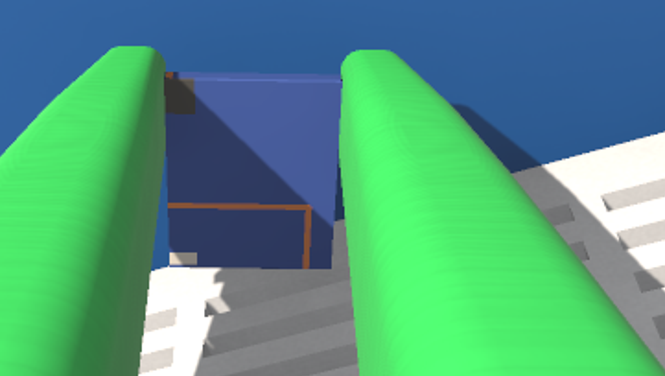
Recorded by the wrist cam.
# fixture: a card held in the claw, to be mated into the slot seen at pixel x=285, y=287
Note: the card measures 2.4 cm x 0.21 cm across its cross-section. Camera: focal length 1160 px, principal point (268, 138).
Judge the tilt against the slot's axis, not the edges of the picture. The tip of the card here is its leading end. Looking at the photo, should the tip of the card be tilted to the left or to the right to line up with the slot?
To the right.
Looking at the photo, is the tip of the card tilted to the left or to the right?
To the left.
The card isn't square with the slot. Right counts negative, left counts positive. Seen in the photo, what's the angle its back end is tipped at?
-20°
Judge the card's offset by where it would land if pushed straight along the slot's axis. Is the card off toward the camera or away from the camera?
away from the camera
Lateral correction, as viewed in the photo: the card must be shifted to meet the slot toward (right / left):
Right
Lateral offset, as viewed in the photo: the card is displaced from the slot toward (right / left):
Left
